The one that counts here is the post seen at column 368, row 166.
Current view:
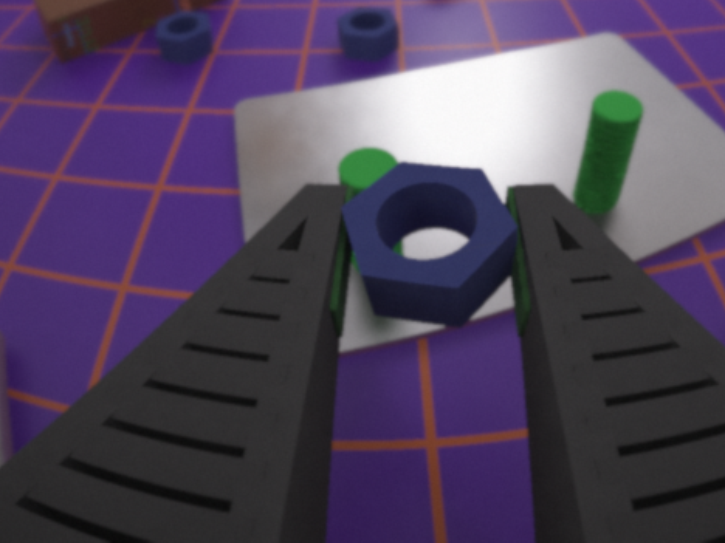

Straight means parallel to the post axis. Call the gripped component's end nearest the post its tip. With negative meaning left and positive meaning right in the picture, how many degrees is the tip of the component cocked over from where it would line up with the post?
5°

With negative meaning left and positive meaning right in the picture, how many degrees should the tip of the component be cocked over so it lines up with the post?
-5°

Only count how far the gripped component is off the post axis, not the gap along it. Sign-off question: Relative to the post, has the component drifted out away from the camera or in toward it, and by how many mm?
In toward the camera, 26.6 mm

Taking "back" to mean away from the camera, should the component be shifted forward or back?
back

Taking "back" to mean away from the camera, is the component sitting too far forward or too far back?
too far forward

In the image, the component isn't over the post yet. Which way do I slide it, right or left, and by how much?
Left, 7.6 mm

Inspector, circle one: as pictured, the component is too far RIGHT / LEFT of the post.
Right

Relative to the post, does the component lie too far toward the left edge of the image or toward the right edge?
It lies too far toward the right edge.
